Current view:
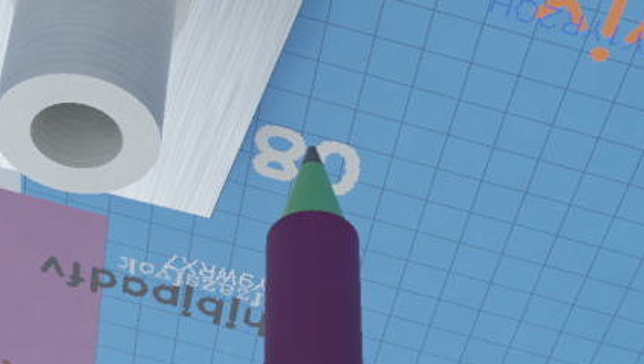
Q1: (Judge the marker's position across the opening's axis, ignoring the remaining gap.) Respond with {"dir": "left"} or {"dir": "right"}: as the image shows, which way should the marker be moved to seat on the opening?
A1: {"dir": "left"}

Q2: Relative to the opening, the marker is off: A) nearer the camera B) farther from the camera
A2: A

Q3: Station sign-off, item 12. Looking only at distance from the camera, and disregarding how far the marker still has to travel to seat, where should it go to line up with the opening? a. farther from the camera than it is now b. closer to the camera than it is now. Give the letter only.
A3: a
